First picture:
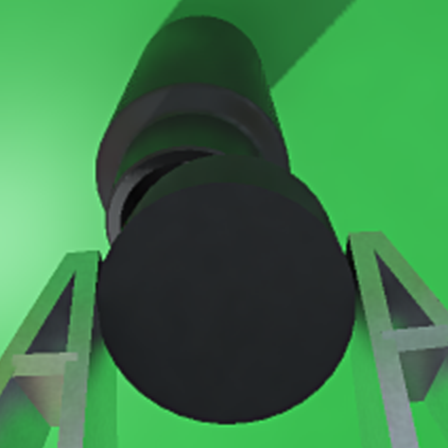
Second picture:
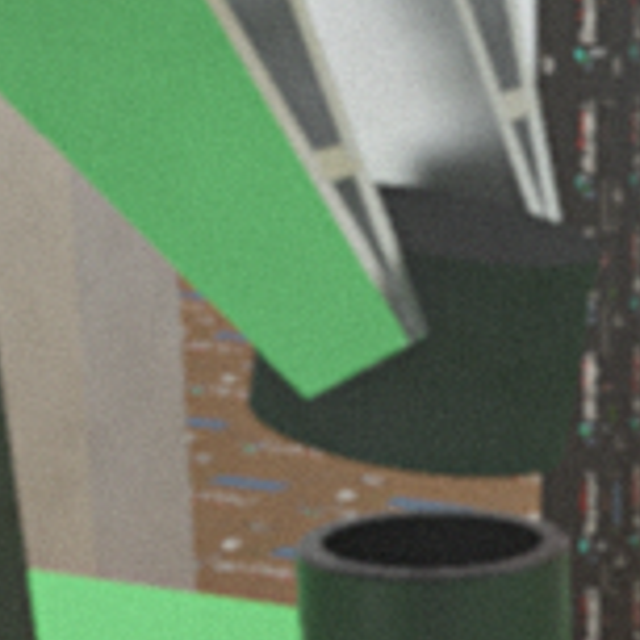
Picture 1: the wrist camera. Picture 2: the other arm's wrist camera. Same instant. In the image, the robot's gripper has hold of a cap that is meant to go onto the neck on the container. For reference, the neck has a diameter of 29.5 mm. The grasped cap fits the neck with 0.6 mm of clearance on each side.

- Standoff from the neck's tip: 14 mm
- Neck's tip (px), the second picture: (432, 540)
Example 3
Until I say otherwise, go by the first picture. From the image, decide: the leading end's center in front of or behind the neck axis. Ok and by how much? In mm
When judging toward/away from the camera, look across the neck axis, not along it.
In front, 1 mm
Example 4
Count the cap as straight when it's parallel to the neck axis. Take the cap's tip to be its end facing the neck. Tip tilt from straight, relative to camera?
10° away from the camera.
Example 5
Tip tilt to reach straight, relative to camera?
10° toward the camera.
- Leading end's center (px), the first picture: (230, 259)
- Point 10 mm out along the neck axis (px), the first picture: (187, 254)
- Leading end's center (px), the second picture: (405, 429)
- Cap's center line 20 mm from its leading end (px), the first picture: (226, 306)
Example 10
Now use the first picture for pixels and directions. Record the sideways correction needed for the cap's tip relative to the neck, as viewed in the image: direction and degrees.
Left, 3°
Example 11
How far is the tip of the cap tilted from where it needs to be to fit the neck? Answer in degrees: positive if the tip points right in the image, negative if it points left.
+3°
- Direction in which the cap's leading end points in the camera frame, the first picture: [-0.01, -0.24, 0.97]
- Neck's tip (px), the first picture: (189, 227)
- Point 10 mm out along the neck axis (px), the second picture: (429, 448)
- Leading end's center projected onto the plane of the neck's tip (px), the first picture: (228, 222)
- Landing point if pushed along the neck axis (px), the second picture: (409, 556)
